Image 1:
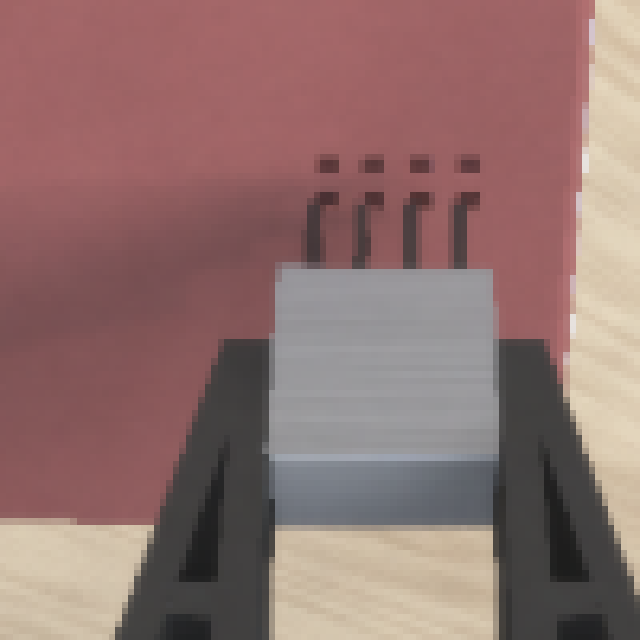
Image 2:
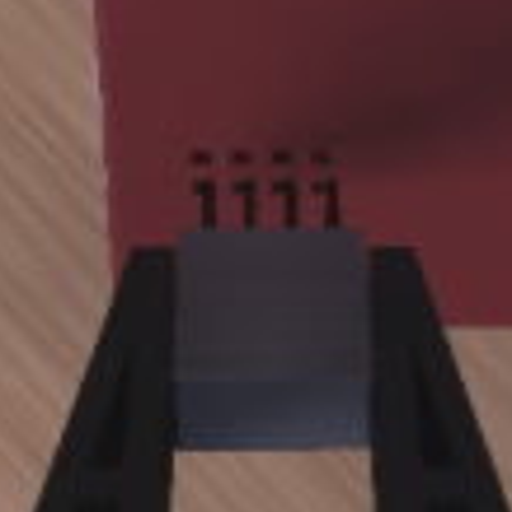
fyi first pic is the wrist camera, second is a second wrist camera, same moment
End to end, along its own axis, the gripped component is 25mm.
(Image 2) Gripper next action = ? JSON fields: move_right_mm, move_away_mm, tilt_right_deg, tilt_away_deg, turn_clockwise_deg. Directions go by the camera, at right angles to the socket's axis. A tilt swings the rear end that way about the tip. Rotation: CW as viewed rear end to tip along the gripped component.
{"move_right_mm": -0.7, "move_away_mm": 0.4, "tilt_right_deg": 0, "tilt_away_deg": 3, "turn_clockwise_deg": 0}
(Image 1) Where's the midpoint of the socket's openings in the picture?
(396, 183)
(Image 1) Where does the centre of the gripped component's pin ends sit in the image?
(386, 222)
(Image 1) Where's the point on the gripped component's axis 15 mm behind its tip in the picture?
(384, 378)
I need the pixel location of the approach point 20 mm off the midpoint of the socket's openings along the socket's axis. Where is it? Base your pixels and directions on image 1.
(396, 379)
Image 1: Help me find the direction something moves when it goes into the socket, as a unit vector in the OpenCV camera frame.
[0.00, -0.58, 0.81]
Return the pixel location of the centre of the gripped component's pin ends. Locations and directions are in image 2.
(270, 199)
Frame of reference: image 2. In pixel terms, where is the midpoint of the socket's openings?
(261, 173)
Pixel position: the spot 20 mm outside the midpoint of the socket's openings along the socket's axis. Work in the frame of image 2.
(261, 342)
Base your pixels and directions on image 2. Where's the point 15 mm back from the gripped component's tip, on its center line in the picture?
(272, 320)
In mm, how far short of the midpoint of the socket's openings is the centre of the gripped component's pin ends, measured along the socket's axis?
4 mm
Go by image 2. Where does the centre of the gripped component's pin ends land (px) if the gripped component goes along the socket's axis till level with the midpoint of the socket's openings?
(270, 170)
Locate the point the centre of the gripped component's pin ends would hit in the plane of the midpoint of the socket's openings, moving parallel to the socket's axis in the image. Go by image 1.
(386, 187)
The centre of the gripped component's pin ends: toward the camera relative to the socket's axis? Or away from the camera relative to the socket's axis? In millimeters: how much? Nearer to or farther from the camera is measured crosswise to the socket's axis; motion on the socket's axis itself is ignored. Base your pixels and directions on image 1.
0 mm
